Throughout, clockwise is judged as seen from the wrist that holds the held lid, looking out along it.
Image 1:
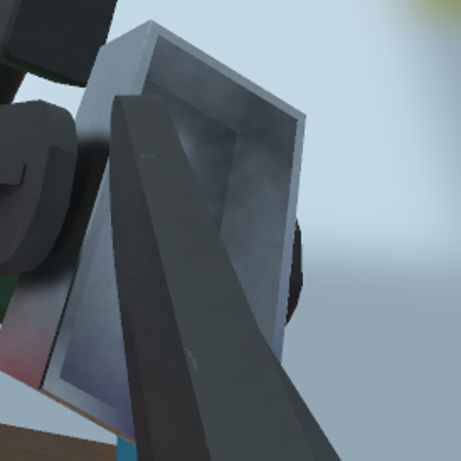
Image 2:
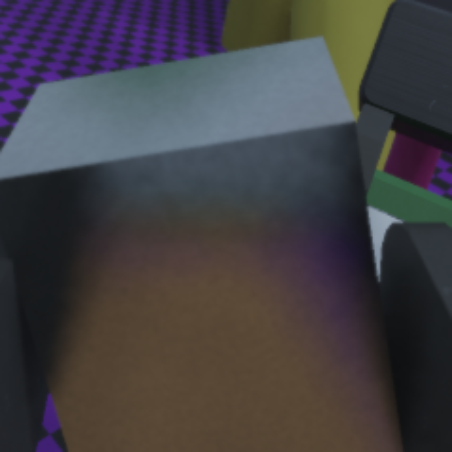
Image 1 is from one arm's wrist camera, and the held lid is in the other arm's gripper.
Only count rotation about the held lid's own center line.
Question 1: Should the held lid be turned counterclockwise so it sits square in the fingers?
No

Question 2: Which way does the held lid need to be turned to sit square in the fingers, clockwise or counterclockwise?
Clockwise
